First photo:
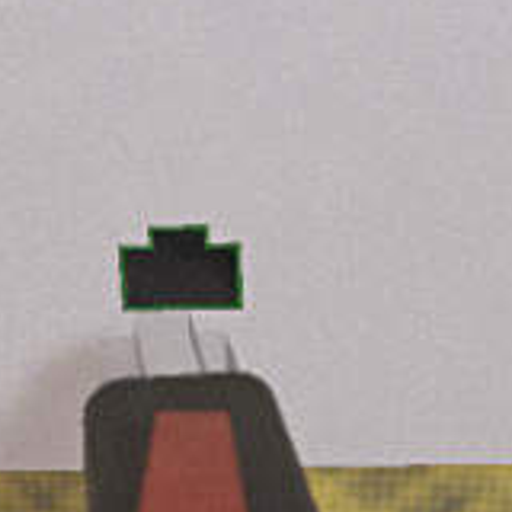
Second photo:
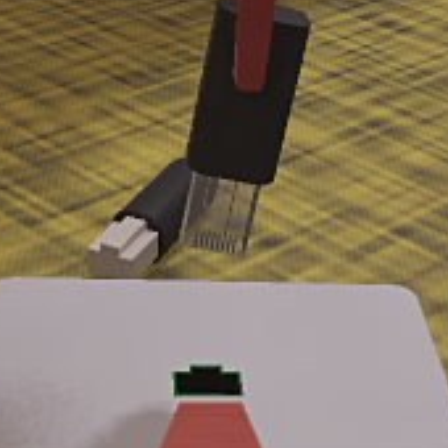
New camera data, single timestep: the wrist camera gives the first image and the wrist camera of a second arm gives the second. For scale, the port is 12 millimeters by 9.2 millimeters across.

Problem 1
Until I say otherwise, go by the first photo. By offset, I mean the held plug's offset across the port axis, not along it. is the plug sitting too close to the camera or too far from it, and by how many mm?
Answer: too close to the camera, 6 mm

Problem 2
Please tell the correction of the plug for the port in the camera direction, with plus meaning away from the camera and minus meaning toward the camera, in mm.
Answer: +6 mm

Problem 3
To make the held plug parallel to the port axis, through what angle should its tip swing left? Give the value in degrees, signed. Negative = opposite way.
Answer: -8

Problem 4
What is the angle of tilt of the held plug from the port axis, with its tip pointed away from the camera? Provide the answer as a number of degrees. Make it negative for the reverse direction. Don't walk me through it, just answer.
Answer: 8

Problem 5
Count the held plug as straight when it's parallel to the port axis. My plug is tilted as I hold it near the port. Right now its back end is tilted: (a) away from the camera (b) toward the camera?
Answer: b

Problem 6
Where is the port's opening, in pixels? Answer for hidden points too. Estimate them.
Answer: (180, 277)

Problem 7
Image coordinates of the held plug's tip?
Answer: (161, 366)

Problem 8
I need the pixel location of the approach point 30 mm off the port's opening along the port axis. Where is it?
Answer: (169, 439)

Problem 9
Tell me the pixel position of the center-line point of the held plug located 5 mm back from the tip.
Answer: (167, 391)

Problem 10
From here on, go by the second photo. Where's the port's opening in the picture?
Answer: (207, 384)

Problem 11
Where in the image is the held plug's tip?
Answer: (211, 246)

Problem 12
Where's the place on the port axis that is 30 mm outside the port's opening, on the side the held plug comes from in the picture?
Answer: (218, 246)

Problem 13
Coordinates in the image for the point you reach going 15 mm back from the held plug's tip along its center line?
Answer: (229, 168)

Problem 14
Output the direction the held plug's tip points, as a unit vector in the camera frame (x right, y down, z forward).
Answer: [-0.20, 0.85, 0.48]

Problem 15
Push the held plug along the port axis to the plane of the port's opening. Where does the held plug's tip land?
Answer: (203, 367)

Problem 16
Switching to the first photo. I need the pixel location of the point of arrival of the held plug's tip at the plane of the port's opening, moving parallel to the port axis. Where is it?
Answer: (173, 230)

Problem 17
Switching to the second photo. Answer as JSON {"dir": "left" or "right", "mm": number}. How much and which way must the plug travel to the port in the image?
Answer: {"dir": "right", "mm": 1}

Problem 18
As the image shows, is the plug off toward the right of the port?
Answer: No
